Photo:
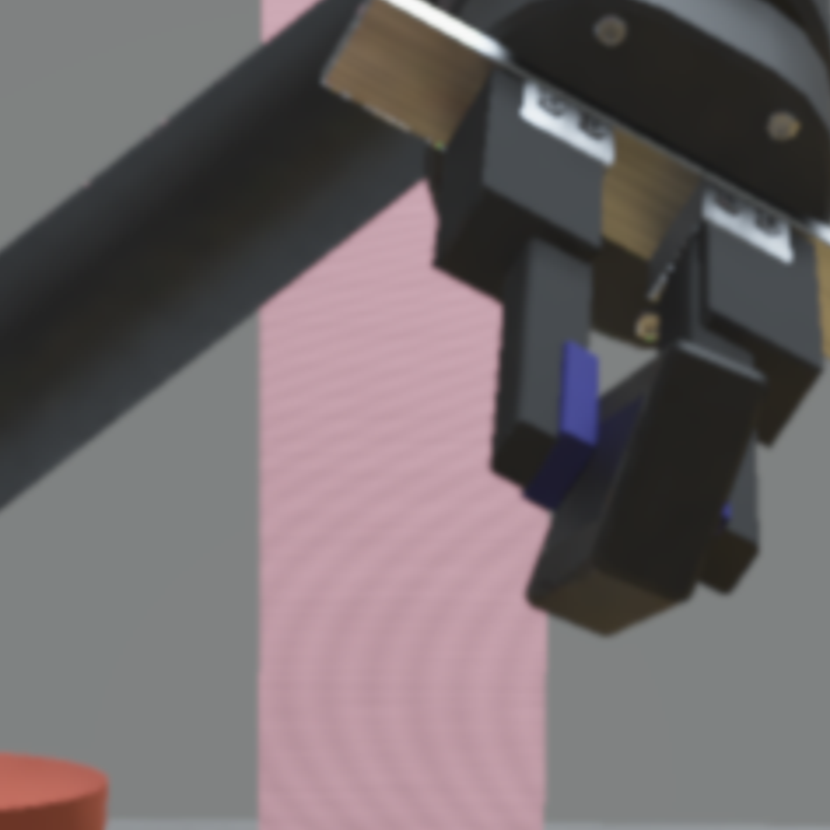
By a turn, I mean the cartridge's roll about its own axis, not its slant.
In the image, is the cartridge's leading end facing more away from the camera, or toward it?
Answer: toward
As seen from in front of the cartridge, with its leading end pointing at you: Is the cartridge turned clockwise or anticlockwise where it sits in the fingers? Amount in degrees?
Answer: 4.6 degrees anticlockwise
